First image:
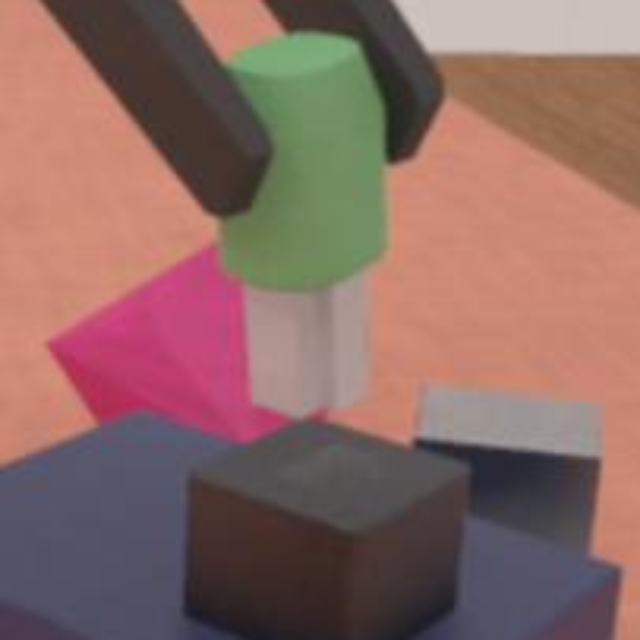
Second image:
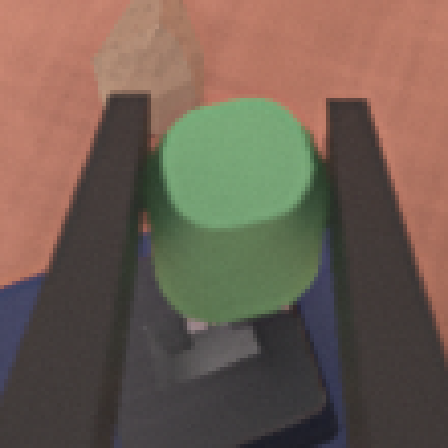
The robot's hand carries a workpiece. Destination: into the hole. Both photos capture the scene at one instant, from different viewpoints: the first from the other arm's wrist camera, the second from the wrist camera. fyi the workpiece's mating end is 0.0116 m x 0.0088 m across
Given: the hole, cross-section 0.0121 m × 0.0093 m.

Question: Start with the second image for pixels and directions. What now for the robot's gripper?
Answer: Swing the workpiece's upper end 10° left, pivoting on its tip. Turn it 4° counterclockwise, as seen from its upper end. Move the workpiece 5.7 mm left and 2.6 mm toward the bottom of the picture. Then guide it straight in.
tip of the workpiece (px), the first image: [311, 390]
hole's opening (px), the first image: [331, 467]
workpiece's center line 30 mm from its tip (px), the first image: [296, 116]
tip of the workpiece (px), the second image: [234, 288]
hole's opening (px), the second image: [201, 340]
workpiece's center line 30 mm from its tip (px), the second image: [236, 186]
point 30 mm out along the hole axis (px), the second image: [145, 265]
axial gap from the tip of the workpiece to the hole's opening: 10.7 mm
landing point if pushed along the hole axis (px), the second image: [248, 313]
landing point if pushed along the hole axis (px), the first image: [305, 485]
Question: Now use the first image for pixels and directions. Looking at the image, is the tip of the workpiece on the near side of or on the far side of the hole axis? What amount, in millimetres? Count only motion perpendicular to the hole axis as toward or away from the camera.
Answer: near side, 5.6 mm
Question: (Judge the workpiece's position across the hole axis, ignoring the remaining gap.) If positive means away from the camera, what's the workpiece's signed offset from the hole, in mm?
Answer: -5.6 mm
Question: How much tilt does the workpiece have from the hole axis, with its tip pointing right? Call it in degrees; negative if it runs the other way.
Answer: +6
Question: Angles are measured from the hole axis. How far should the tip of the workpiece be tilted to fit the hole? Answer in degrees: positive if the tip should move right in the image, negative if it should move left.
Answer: -6°
